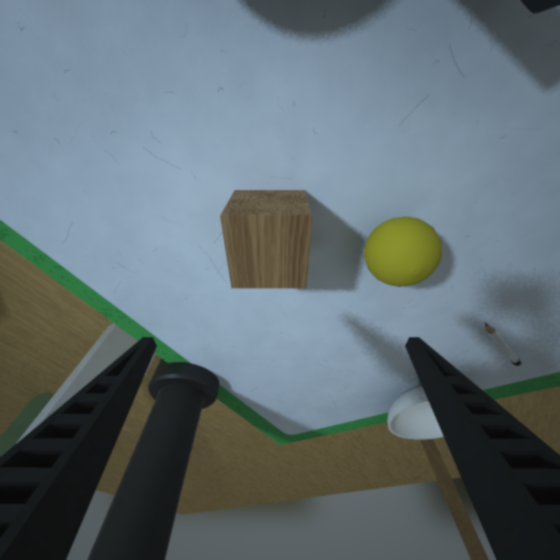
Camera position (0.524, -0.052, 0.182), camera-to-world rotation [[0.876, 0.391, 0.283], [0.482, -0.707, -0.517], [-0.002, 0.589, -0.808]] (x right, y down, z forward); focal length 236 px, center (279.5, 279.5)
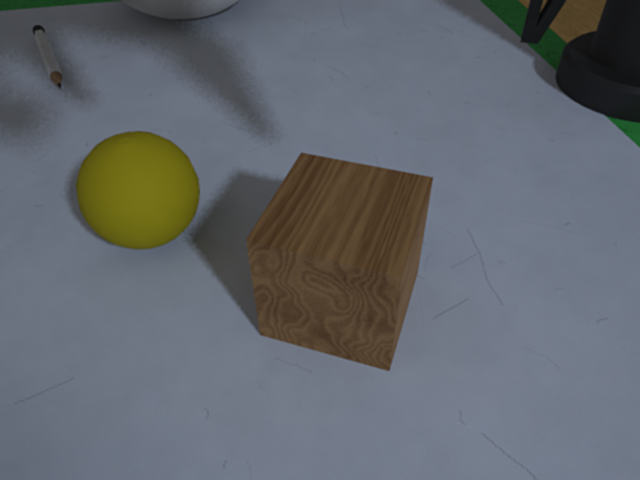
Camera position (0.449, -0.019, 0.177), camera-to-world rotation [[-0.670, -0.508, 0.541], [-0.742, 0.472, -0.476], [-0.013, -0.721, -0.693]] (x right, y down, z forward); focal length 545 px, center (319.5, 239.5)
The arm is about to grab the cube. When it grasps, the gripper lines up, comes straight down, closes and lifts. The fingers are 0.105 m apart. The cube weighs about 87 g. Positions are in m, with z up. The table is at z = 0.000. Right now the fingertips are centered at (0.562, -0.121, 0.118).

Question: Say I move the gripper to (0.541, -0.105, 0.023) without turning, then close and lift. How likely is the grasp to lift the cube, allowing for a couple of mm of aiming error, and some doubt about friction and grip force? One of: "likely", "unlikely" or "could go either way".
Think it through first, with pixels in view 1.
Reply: Open fingertips: (189, 208) and (342, 207)
Their height above the table: 0.023 m
Way in: clear.
The fingers overlap it by 0.030 m from their tips.
Width at the pads: 0.052 m
Once gripped, the pads press on it head-on.
Weight: about 87 g
Center of mass: (269, 237), 0.021 m horizontally from the middle of where it's gripped
The pads can hold that.
Answer: likely

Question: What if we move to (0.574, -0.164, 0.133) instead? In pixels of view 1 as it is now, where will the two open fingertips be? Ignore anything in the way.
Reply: (147, 427) and (370, 428)

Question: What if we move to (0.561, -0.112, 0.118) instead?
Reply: (157, 326) and (423, 326)

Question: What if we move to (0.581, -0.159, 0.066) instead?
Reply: (204, 321) and (354, 321)

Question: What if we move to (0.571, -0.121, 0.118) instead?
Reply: (177, 348) and (422, 348)

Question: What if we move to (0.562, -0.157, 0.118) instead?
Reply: (140, 382) and (352, 382)

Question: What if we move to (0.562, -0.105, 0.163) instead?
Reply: (83, 460) and (546, 461)

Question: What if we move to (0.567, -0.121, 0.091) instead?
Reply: (188, 302) and (392, 302)

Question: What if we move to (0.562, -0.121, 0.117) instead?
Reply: (155, 340) and (406, 340)
